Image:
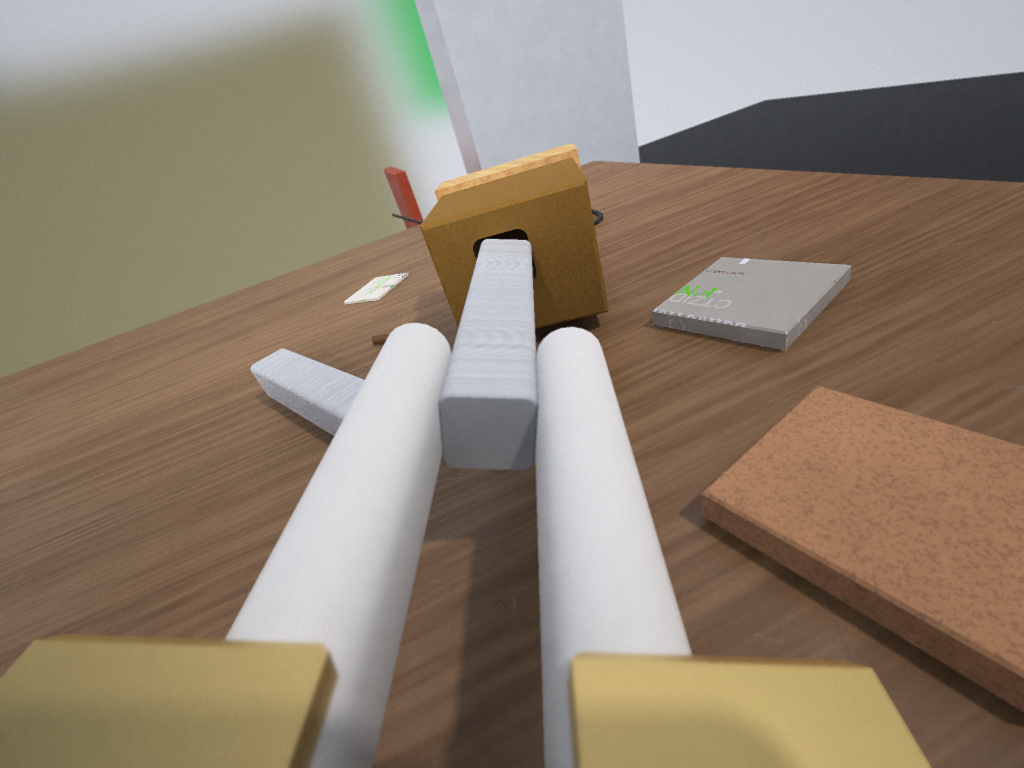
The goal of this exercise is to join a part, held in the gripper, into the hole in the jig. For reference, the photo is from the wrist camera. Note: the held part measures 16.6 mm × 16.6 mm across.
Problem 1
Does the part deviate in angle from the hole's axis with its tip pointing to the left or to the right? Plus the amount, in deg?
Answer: 0.0 degrees
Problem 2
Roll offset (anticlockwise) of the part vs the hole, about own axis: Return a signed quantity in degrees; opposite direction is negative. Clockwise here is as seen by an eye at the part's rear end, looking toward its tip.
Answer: -16.5
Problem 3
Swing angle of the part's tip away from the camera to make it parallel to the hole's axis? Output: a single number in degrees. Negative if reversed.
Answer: 0.0
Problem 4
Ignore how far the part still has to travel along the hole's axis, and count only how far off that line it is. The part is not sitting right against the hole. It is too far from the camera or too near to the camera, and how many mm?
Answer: Too far from the camera, by 1 mm.
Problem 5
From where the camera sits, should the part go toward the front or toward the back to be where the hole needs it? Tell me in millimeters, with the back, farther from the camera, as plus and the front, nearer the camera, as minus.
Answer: -1 mm
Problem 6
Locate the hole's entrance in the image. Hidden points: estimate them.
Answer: [505, 261]
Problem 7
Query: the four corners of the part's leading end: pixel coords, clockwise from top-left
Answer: [480, 238], [531, 239], [529, 288], [481, 286]
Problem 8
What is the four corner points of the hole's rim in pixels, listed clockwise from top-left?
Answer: [470, 241], [525, 226], [538, 280], [486, 293]
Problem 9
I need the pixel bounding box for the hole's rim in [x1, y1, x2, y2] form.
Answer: [470, 226, 538, 293]
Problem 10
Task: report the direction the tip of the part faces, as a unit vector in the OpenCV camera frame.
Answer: [0.02, -0.55, 0.83]
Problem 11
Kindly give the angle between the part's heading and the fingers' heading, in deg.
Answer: 0.0
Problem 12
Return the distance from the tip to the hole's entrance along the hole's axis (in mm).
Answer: 0
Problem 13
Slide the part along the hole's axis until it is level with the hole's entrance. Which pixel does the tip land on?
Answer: [506, 263]
